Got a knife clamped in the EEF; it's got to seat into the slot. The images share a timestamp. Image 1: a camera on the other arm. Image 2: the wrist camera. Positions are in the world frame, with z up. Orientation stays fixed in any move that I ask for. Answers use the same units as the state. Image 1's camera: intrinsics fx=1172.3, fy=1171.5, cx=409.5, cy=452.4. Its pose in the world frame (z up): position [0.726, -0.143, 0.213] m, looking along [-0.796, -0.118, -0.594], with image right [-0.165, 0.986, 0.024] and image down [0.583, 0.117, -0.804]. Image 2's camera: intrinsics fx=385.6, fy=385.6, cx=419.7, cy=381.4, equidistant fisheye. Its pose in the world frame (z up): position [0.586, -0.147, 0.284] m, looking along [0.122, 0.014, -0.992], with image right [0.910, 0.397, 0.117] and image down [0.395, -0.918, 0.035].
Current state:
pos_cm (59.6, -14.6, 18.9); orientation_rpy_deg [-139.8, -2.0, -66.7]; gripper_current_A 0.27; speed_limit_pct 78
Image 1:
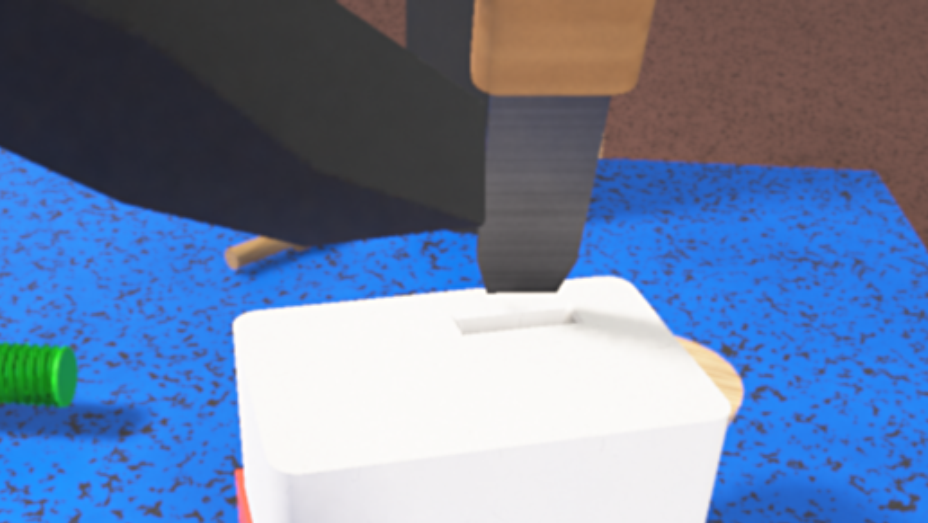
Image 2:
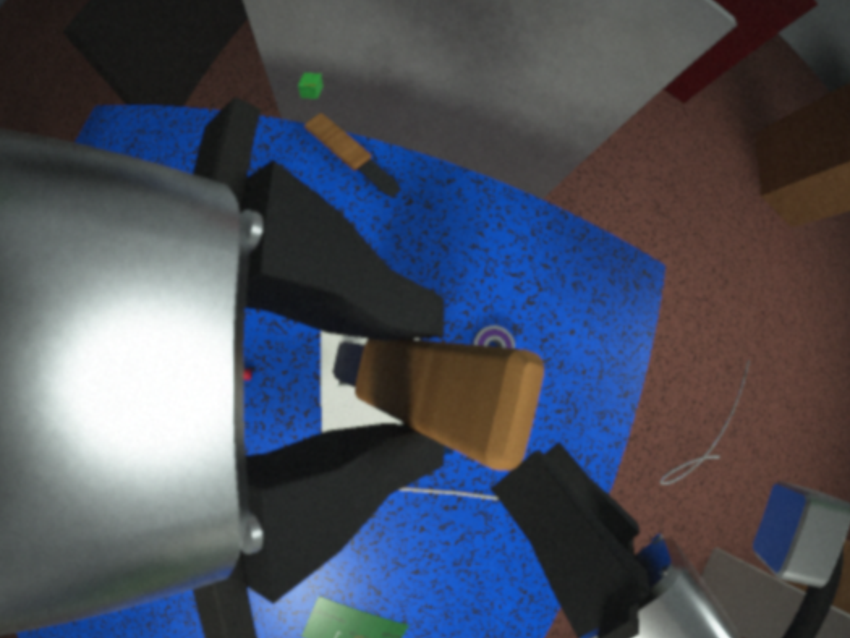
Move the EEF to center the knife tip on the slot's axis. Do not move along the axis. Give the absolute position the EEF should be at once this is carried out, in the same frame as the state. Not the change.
(59.9, -14.6, 18.9)

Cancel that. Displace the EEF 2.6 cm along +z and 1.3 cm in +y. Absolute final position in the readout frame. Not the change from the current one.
(59.6, -13.3, 21.5)
